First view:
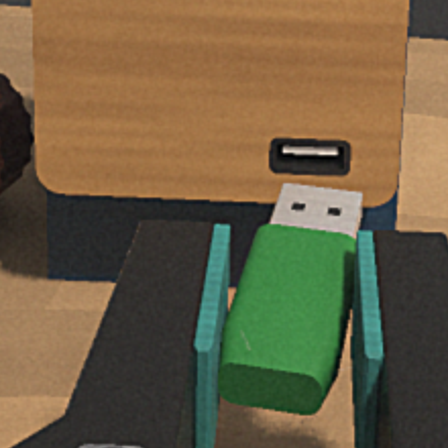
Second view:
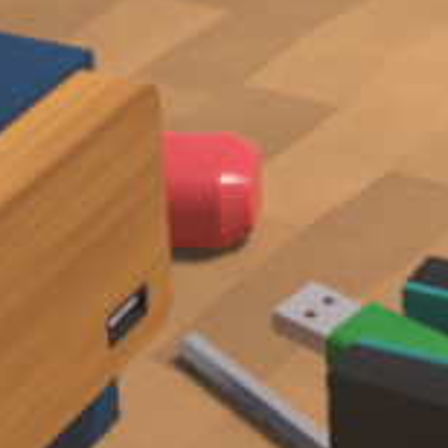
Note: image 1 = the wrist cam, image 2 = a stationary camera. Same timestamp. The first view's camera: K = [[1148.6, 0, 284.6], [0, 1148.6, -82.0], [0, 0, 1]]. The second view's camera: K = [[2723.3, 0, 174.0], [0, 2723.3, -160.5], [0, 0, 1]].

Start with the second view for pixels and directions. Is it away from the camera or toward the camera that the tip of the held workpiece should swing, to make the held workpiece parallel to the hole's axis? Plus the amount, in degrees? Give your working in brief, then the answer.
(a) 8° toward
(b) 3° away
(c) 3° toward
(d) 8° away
Tip at (291, 305)
10 mm back along its center line: (339, 328)
If it were straight, that would be at (344, 317)
The difference has a component of 1.4 px toward the camera
At about 2.27 px/mm, that's 1.4 / 2.27 = 0.6 mm
Its back end leans asin(0.6 / 10) = 3° that way, so its tip points away from the camera
Answer: c
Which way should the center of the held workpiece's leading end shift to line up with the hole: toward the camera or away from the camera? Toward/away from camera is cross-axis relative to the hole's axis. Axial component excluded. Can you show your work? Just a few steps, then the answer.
The second view: tip at (291, 305), hole at (127, 315)
The first view: tip at (322, 199), hole at (309, 157)
Let g be the gap along the axis, d the offset away from the second view's camera, and s the offset downward in the second view
s ≈ -8.3 mm
In the second view it looks 27.0 mm out along the axis: 0.89 g + 0.45 d = 27.0
In the first view it looks 1.9 mm across the axis (right is positive): 0.81 d - 0.59 s = 1.9
Solving: g = 32.2 mm, d = -3.7 mm
Answer: away
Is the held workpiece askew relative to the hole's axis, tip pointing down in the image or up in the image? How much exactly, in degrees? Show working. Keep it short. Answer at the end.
Tip at (291, 305)
10 mm back along its center line: (339, 328)
If it were straight, that would be at (344, 317)
The difference has a component of 11.6 px down in the image
At about 5.95 px/mm, that's 11.6 / 5.95 = 1.9 mm
Its back end leans asin(1.9 / 10) = 11° that way, so its tip points up in the image
Answer: up, 11°
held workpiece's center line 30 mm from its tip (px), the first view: (283, 337)
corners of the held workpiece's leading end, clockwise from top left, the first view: (283, 181), (362, 191), (361, 217), (282, 206)
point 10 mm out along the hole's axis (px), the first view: (309, 183)
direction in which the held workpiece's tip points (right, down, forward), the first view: [0.19, -0.36, 0.91]
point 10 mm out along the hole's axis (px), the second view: (176, 327)
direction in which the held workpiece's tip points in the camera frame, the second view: [-0.78, -0.30, 0.54]
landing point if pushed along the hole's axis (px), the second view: (129, 267)
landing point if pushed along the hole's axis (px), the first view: (321, 111)
